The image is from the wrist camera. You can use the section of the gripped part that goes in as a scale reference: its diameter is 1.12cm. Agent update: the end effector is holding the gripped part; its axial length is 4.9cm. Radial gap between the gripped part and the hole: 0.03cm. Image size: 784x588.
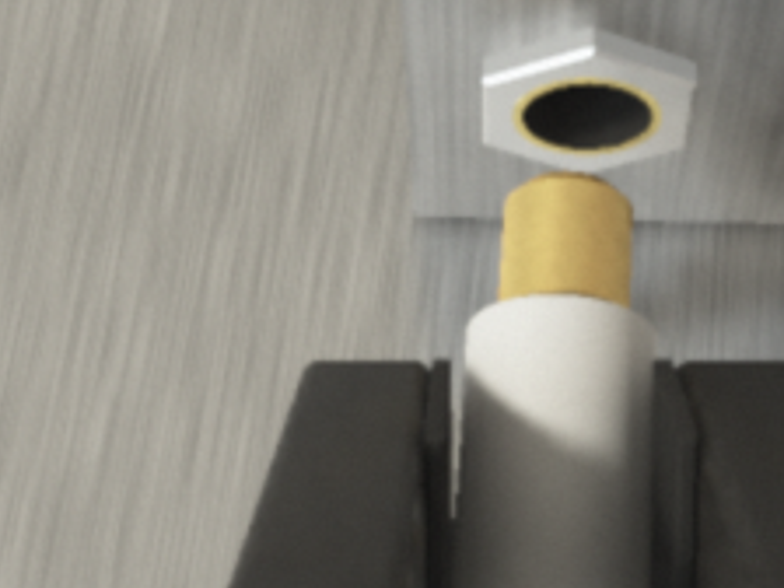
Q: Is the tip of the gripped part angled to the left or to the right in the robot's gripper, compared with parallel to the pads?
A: right
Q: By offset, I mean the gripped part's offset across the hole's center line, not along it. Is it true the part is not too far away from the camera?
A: Yes
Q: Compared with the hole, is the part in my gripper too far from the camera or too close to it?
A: It's too close to the camera.
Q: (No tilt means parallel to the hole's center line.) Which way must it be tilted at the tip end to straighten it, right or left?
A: left
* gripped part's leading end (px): [569, 192]
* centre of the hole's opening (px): [587, 117]
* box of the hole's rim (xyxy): [521, 82, 652, 150]
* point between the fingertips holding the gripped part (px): [551, 488]
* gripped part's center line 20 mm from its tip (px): [559, 401]
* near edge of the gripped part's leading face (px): [569, 170]
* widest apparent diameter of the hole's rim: 131 px
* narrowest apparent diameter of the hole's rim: 67 px
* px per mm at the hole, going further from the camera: 5.7
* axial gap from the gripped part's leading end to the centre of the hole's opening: 9.1 mm
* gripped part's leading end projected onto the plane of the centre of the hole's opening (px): [570, 103]
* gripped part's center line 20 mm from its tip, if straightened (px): [568, 401]
